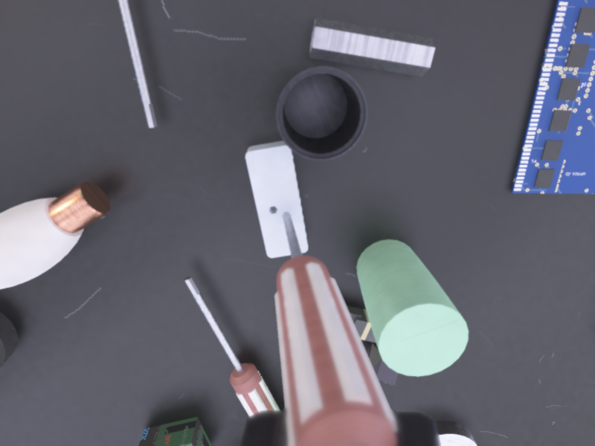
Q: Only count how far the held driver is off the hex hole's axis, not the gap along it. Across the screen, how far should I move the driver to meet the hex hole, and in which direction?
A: 6.2 mm to the left

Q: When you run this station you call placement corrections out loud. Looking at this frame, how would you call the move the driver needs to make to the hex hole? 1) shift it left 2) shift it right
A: 1

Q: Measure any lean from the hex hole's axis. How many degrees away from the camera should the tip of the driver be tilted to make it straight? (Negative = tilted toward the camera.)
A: -5°

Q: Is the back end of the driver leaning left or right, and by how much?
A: Right, 4°

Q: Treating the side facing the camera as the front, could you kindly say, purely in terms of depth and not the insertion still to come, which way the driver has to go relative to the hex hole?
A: Toward the front

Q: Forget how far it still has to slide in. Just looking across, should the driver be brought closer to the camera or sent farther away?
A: closer
